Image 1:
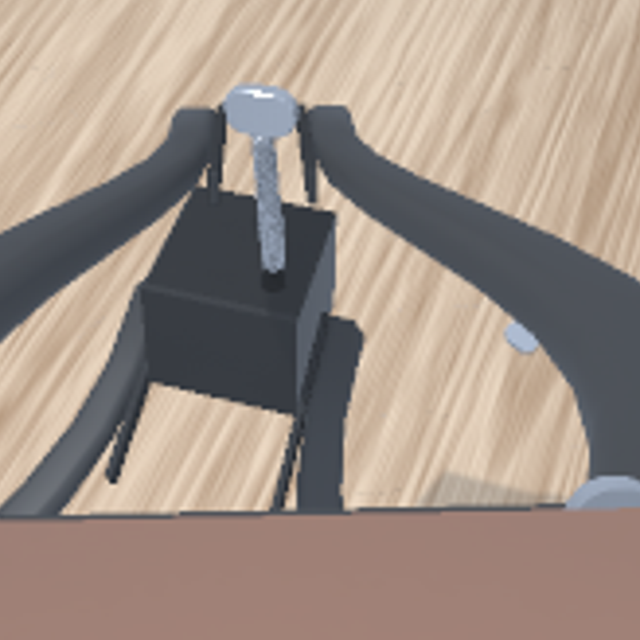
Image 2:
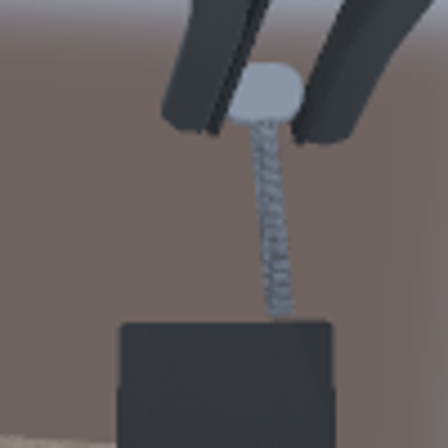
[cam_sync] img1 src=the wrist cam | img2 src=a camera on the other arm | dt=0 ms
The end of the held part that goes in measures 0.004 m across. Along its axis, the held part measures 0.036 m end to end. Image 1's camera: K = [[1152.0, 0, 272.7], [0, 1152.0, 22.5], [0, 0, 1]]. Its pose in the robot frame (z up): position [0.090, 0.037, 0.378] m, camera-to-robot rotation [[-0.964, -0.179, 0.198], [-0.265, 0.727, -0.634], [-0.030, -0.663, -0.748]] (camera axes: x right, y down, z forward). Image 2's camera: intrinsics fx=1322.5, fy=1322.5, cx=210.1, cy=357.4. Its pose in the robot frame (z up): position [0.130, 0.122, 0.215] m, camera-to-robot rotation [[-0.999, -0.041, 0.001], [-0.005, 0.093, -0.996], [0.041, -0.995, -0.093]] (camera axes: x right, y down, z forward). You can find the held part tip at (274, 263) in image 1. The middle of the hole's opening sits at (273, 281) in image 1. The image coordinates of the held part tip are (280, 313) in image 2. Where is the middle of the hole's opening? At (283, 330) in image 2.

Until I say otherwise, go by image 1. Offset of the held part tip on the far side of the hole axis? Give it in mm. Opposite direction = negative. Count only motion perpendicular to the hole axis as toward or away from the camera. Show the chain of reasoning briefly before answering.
Image 1: tip at (274, 263), hole at (273, 281)
Image 2: tip at (280, 313), hole at (283, 330)
Let g be the gap along the axis, d the offset away from image 1's camera, and s the offset to the right in image 1
s ≈ 0.1 mm
In image 1 it looks 2.9 mm out along the axis: 0.7 g + 0.72 d = 2.9
In image 2 it looks 2.3 mm out along the axis: 0.98 g - 0.18 d - 0.06 s = 2.3
Solving: g = 2.6 mm, d = 1.5 mm
=> +1.5
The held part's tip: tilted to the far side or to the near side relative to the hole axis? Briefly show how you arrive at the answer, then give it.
Tip at (274, 263)
30 mm back along its center line: (261, 120)
If it were straight, that would be at (272, 124)
The difference has a component of 5.0 px to the far side
At about 3.97 px/mm, that's 5.0 / 3.97 = 1.3 mm
Its tail end leans asin(1.3 / 30) = 2° that way, so its tip points to the near side
=> near side
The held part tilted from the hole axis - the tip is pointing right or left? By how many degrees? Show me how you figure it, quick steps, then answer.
Tip at (274, 263)
30 mm back along its center line: (261, 120)
If it were straight, that would be at (272, 124)
The difference has a component of 11.4 px left
At about 6.39 px/mm, that's 11.4 / 6.39 = 1.8 mm
Its tail end leans asin(1.8 / 30) = 3° that way, so its tip points right
=> right, 3°
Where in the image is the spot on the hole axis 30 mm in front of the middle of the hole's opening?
(272, 143)
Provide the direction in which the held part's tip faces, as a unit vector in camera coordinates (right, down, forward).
[0.07, 0.86, 0.51]
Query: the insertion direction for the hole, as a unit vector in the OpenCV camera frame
[0.01, 0.84, 0.55]
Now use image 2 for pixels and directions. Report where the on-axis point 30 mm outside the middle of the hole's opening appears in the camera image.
(279, 117)
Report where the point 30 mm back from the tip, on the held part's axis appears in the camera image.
(261, 105)
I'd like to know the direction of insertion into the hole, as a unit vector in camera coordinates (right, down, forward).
[0.01, 0.99, -0.17]
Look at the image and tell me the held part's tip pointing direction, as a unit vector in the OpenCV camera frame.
[0.08, 0.98, -0.19]
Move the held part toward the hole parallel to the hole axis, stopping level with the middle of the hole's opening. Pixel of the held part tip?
(280, 332)
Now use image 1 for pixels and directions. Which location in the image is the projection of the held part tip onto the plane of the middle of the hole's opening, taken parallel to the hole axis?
(274, 274)
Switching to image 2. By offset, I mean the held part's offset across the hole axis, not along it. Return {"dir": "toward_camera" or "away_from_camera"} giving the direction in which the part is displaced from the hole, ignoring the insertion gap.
{"dir": "away_from_camera"}
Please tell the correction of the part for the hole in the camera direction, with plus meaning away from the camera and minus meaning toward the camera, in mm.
-1.5 mm
